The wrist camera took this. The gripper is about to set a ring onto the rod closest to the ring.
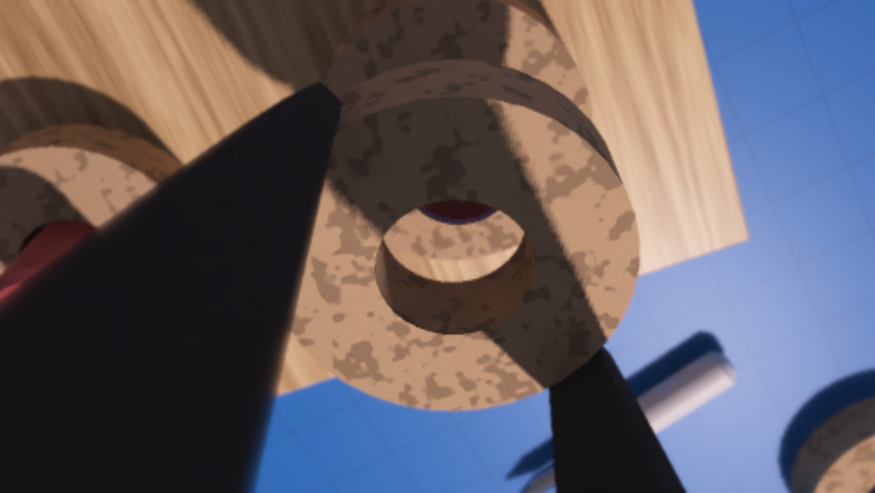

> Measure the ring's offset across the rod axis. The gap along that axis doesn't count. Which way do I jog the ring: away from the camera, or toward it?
toward
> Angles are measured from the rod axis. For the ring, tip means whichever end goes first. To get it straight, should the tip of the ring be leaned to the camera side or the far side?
Lean it 6° to the far side.
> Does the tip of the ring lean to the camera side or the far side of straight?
It leans to the camera side, by 6°.
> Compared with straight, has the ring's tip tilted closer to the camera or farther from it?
Closer to the camera.
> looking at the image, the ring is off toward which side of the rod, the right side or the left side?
the left side
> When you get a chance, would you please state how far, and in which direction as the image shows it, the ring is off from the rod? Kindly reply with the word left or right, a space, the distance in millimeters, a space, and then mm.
left 2 mm
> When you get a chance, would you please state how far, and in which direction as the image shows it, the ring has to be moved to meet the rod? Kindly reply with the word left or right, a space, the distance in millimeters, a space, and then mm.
right 2 mm
